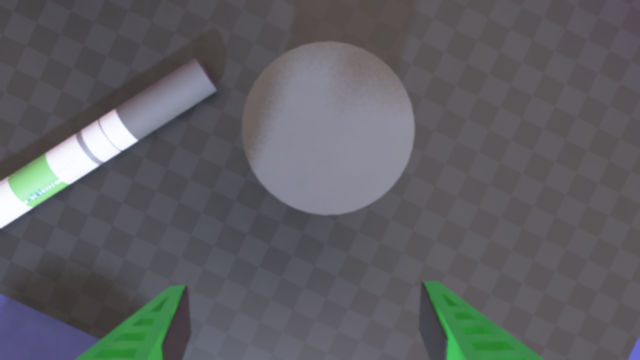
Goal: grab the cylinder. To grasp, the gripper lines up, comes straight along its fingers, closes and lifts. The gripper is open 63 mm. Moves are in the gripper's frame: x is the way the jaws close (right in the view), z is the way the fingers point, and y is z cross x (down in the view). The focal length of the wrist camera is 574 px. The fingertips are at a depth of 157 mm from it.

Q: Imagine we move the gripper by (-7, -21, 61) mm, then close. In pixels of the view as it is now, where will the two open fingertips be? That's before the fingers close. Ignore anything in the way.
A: (197, 173) and (370, 171)

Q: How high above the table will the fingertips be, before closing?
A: 46 mm

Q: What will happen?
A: A finger hits the cylinder on the way in.
